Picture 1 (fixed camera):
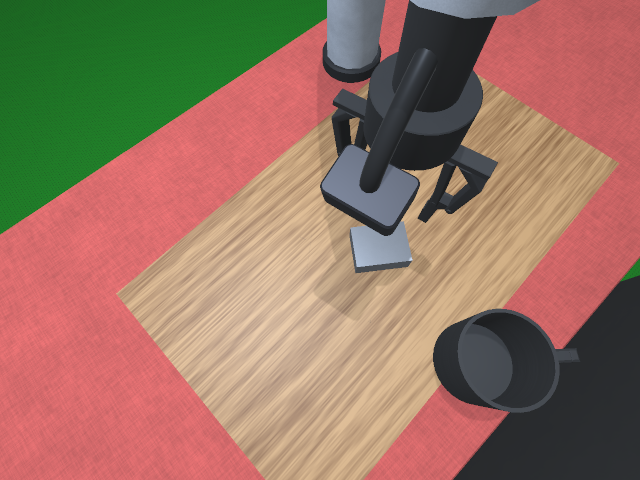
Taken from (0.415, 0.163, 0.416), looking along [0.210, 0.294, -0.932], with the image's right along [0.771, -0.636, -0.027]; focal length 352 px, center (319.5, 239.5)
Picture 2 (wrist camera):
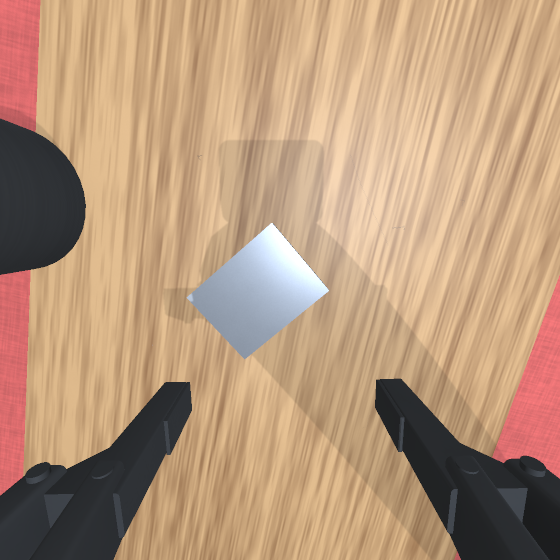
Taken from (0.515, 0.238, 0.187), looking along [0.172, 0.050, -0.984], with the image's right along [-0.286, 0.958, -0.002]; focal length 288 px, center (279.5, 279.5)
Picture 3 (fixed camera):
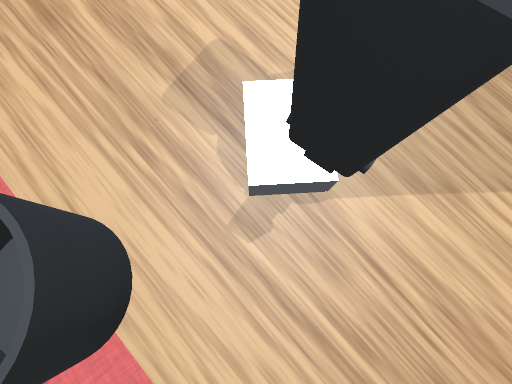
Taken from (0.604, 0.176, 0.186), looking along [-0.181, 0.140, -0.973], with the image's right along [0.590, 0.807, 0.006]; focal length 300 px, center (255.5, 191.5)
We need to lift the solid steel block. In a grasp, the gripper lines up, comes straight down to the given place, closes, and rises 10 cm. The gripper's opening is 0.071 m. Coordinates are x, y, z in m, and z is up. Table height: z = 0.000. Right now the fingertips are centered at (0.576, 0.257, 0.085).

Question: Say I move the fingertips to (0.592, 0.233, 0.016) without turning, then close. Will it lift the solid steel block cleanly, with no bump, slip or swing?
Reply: No.
